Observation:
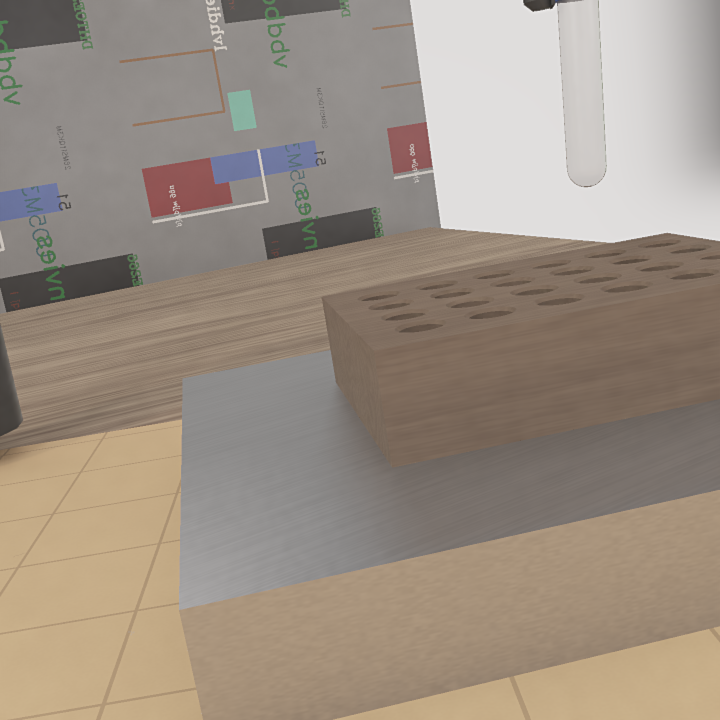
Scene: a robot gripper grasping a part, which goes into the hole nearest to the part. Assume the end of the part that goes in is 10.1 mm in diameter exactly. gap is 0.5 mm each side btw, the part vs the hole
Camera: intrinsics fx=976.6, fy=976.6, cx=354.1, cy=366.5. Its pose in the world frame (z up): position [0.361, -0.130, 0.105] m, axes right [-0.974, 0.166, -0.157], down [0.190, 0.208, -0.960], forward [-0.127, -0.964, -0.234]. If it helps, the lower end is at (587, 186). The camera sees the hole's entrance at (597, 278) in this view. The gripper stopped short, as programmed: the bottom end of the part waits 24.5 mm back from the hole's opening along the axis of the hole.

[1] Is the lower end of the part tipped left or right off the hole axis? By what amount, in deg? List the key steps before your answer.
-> Lower end at (587, 186)
30 mm back along its center line: (581, 67)
If it were straight, that would be at (575, 67)
The difference has a component of 5.6 px right
At about 4.1 px/mm, that's 5.6 / 4.1 = 1.4 mm
Its back end leans asin(1.4 / 30) = 3° that way, so its lower end points left
Final answer: 3 deg left
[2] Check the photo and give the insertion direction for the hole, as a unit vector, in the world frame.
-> [0.00, 0.00, -1.00]
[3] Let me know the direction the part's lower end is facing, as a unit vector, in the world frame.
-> [0.04, -0.02, -1.00]
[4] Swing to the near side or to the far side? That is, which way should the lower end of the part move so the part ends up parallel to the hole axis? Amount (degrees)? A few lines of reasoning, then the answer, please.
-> If it were straight, the part would be seen about 85° from end-on
It's seen about 85° from end-on
Its back end leans 85 - 85 = 0°
Final answer: 0 deg
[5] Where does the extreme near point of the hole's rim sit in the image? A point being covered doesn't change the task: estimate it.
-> (597, 281)
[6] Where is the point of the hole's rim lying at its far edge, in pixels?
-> (596, 274)
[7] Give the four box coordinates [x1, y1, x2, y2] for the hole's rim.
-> [576, 273, 618, 282]
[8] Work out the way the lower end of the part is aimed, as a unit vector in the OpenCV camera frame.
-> [0.11, 0.96, 0.24]
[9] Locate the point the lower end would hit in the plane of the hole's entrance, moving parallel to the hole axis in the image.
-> (597, 279)
